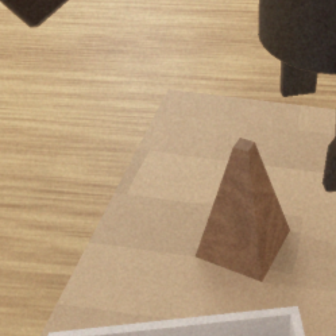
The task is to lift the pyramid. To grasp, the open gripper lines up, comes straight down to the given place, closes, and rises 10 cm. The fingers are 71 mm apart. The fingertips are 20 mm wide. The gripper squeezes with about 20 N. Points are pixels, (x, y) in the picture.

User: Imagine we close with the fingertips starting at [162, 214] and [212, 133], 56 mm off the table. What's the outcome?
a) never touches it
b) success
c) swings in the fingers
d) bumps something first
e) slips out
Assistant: a
